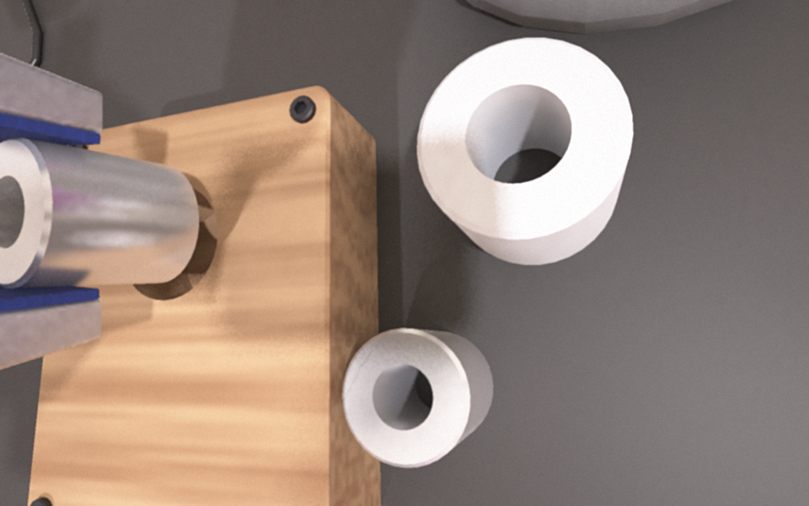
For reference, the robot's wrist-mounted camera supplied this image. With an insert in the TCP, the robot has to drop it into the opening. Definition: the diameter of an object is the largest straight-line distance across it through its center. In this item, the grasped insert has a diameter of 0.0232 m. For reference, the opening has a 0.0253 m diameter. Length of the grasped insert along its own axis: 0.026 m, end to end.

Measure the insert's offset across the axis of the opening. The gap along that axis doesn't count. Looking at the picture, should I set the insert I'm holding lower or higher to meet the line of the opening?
lower
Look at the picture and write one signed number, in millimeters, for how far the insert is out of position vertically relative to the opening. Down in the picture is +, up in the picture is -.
-3 mm
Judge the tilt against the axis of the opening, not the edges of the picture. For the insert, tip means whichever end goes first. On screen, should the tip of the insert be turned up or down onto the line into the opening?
down
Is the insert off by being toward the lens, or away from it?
Toward the lens, 5 mm.
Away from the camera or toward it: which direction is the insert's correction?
Away from the camera.
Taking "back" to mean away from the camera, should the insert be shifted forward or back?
back
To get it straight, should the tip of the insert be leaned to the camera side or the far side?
Lean it 8° to the far side.
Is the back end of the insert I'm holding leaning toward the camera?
No.
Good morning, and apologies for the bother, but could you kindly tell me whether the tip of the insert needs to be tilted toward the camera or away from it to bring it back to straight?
Away
